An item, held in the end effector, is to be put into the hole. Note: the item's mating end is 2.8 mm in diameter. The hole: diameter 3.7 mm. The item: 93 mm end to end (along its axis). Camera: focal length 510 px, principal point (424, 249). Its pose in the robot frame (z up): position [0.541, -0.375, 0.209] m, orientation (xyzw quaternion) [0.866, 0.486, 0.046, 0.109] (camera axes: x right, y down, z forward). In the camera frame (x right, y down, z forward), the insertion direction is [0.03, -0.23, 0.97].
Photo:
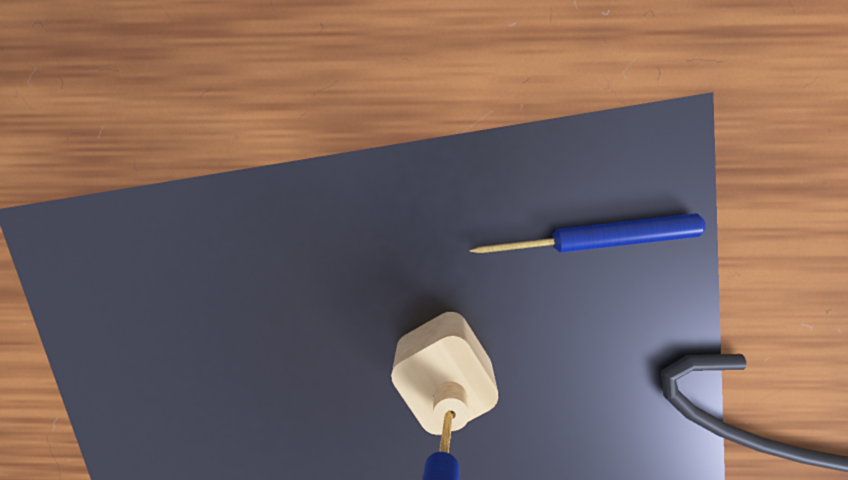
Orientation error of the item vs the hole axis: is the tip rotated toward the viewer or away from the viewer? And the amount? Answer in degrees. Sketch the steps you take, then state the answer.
If it were straight, the item would be seen about 31° from end-on
It's seen about 25° from end-on
Its back end leans 31 - 25 = 6° toward the viewer, so its tip points away from the viewer
So: 6° away
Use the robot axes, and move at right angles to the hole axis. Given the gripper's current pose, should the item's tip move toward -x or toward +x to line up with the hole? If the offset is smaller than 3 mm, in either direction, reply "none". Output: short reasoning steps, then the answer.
Move to the right ≈ 0.6 mm, along [0.48, 0.88, 0.00]
Move away from the viewer ≈ 8.9 mm, along [0.88, -0.48, 0.00]
x: 0.6 × 0.48 + 8.9 × 0.88 = 8.1 mm
So: +x
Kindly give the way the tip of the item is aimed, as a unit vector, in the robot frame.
[0.14, 0.01, -0.99]
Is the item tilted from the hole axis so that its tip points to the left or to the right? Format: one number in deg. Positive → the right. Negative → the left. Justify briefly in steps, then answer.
Tip at (449, 410)
30 mm back along its center line: (443, 456)
If it were straight, that would be at (451, 467)
The difference has a component of 7.4 px to the left
At about 3.5 px/mm, that's 7.4 / 3.5 = 2.1 mm
Its back end leans asin(2.1 / 30) = 4° that way, so its tip points to the right
So: 4
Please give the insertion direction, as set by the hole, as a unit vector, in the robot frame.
[0.00, 0.00, -1.00]
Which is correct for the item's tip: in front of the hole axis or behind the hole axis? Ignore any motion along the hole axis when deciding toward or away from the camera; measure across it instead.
In front
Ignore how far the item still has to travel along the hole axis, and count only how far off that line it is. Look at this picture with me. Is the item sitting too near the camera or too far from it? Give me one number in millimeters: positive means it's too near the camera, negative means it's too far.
+8.9 mm
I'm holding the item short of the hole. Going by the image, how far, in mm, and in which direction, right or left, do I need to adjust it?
0.6 mm, right
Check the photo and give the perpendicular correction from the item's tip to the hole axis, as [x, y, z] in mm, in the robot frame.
[8.1, -3.7, 0.0]
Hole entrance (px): (451, 414)
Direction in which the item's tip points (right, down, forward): [0.10, -0.12, 0.99]
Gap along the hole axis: 11.9 mm
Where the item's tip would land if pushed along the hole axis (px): (448, 393)
